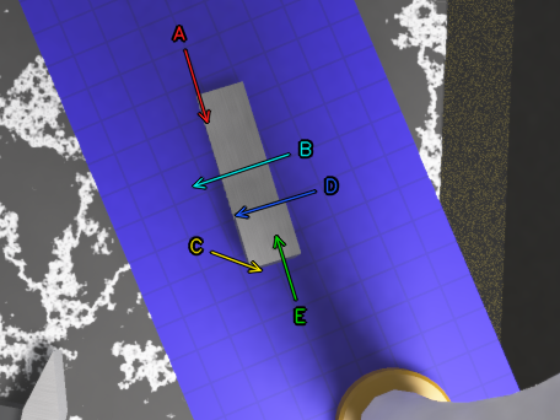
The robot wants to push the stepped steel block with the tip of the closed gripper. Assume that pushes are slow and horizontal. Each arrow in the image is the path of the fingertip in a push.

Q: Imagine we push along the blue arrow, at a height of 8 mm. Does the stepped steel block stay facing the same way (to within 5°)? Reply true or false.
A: false
